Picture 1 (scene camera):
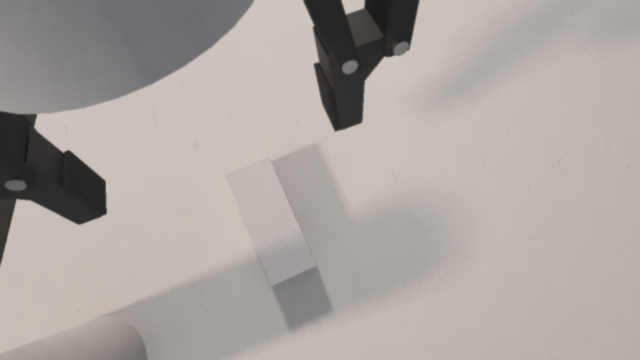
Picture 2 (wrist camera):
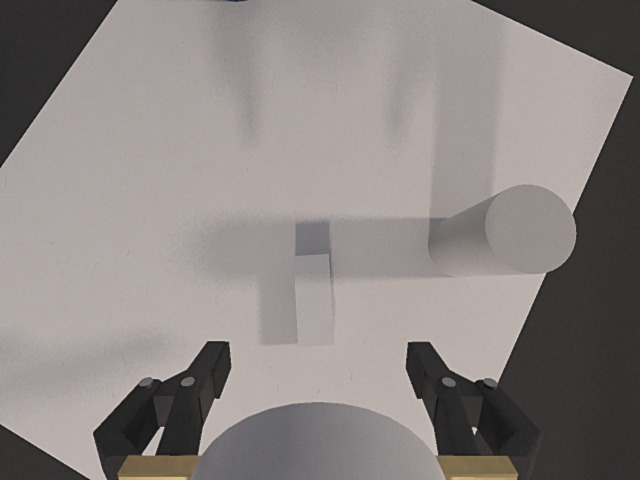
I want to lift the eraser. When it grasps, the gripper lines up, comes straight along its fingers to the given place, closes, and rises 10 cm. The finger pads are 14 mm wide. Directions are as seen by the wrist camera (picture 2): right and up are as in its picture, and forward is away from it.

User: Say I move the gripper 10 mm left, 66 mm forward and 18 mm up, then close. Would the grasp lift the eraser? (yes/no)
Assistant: yes

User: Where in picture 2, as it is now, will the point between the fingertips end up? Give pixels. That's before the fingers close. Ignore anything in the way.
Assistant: (304, 291)

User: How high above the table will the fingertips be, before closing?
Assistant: 7 mm
